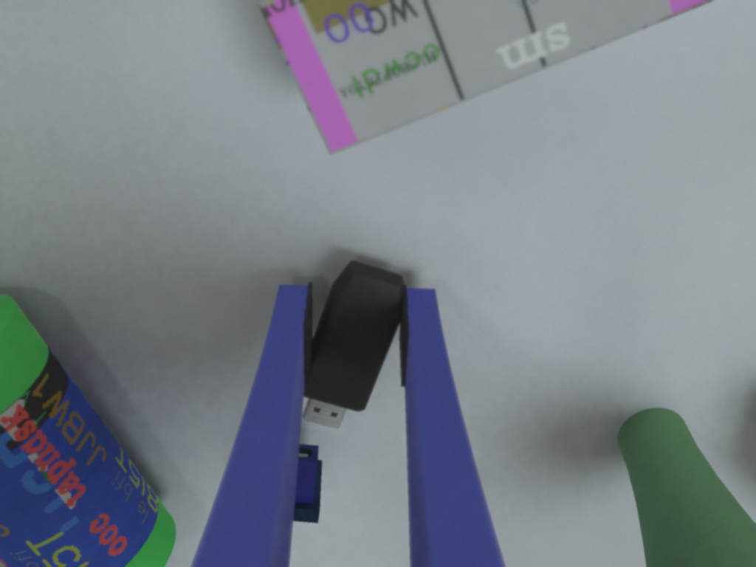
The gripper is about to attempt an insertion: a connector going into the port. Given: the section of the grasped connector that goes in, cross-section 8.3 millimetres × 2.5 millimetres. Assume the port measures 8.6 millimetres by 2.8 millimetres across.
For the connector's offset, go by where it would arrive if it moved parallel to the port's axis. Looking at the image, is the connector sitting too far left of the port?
No
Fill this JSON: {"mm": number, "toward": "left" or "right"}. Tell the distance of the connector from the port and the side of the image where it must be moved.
{"mm": 5, "toward": "left"}
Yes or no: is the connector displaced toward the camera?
Yes
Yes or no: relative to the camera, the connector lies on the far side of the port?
No
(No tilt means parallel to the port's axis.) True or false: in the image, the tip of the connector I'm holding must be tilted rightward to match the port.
True
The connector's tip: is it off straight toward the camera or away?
Toward, by 7.5°.
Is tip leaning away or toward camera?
toward
